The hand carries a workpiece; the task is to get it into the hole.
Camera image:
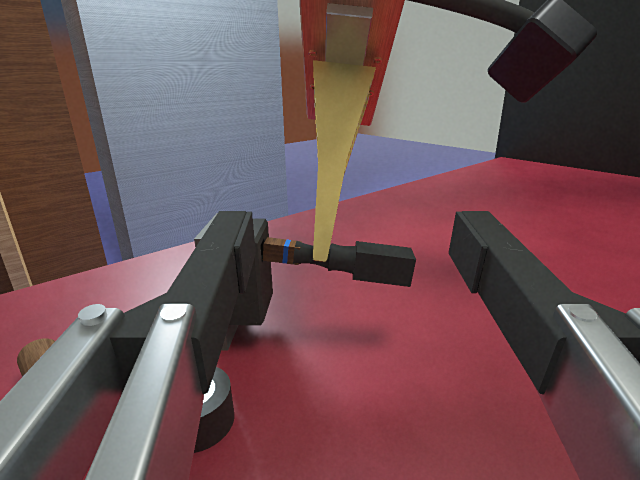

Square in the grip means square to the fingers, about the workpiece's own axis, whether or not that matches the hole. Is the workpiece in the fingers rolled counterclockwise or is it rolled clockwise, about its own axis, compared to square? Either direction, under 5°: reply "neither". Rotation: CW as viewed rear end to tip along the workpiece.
Counterclockwise
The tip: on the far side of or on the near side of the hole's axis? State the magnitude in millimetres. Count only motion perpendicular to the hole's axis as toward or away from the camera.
Unclear from this view: probably between 9.0 mm to the near side and 3.0 mm to the far side. I'd look again from closer, or from another side.
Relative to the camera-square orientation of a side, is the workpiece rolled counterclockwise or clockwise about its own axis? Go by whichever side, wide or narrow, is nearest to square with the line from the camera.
Counterclockwise
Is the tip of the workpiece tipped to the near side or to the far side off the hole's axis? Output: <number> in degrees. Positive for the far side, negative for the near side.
-2
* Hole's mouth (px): x=263, y=250
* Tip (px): x=264, y=248
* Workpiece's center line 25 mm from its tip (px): x=308, y=254
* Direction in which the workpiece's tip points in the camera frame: [-0.99, -0.12, 0.03]
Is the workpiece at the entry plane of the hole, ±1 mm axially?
Yes
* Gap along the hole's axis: 0.8 mm
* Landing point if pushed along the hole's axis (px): x=263, y=248
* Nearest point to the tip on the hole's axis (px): x=264, y=250
